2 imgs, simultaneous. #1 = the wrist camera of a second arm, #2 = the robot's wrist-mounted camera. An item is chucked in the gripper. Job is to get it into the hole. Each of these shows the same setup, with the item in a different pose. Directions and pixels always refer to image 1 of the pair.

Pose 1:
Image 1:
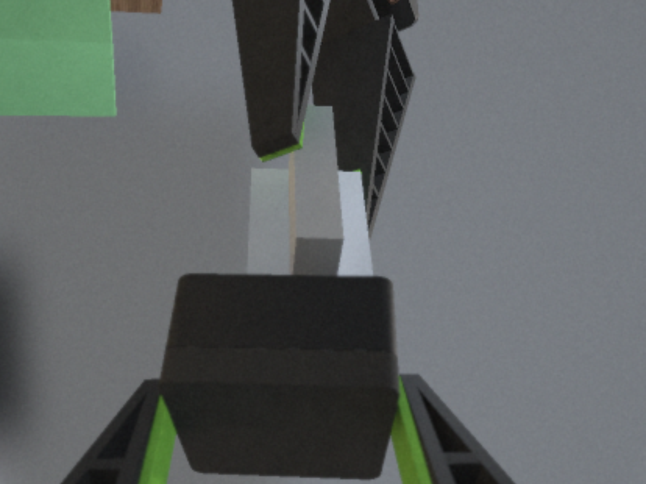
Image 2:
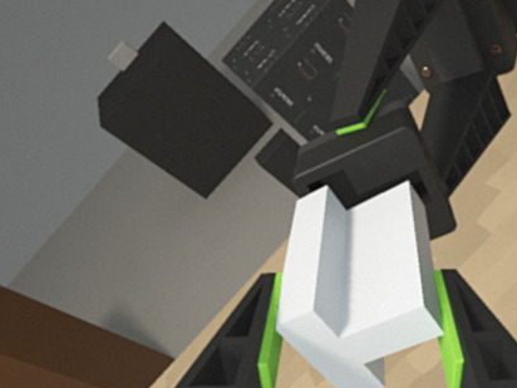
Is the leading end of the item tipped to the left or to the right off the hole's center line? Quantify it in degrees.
3° right
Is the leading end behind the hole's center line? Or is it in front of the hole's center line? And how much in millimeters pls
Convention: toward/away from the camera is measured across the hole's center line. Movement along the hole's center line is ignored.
0 mm
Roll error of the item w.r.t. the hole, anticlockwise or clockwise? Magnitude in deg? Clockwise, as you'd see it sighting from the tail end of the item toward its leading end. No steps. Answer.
5° anticlockwise
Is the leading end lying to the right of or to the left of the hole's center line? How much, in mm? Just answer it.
5 mm right

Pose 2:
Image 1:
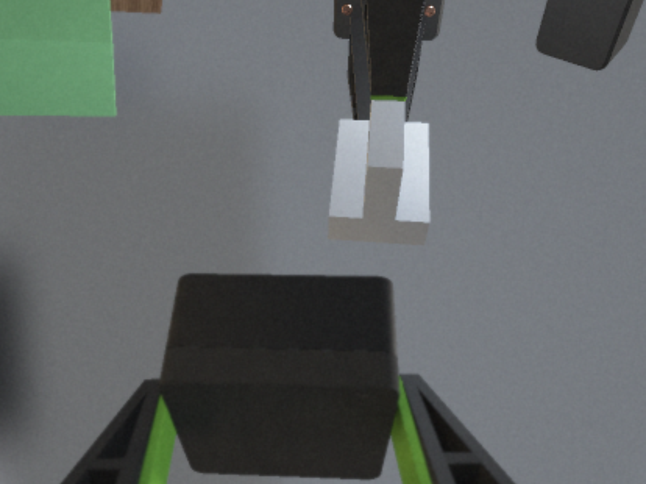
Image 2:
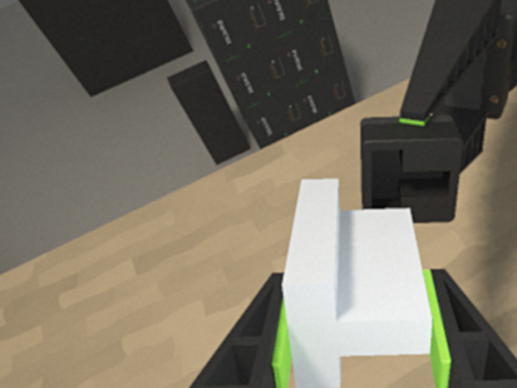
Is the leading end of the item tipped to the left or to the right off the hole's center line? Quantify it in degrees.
4° left
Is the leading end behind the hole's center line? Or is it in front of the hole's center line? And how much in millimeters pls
25 mm behind
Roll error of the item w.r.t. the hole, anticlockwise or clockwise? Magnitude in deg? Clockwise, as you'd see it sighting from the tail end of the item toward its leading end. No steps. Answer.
0°
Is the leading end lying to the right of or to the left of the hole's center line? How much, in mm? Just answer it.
23 mm right

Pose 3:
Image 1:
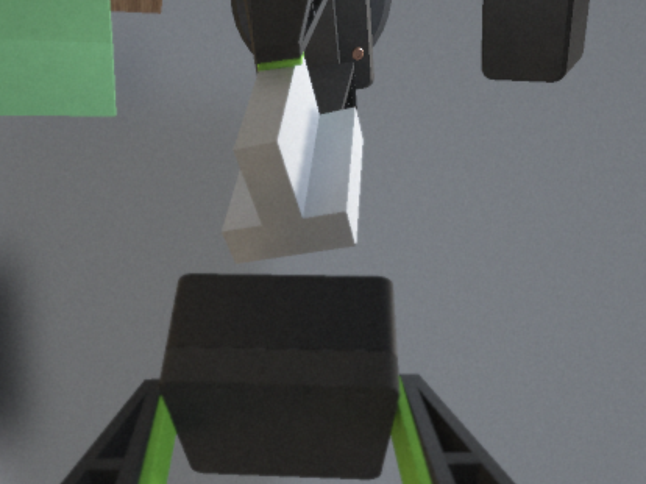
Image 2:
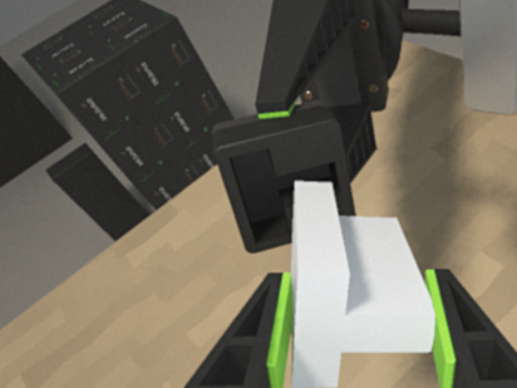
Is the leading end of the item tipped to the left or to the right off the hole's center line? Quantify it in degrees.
4° left
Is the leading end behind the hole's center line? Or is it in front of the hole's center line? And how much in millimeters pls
10 mm in front
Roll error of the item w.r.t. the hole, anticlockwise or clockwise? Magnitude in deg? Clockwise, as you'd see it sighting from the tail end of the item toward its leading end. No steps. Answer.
15° clockwise
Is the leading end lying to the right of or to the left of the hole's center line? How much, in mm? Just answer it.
4 mm left
